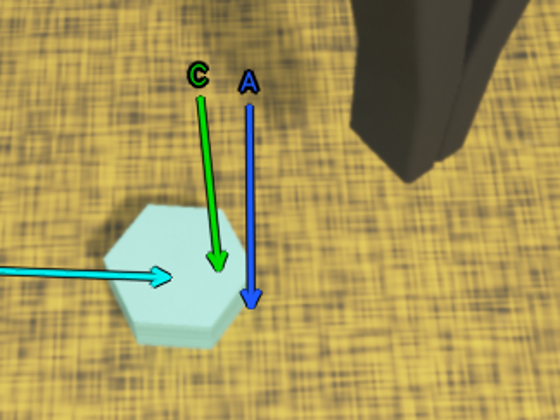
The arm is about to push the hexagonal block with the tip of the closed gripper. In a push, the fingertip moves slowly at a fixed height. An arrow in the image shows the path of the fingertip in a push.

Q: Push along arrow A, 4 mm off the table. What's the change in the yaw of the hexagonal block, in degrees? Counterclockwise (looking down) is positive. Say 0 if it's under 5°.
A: -51
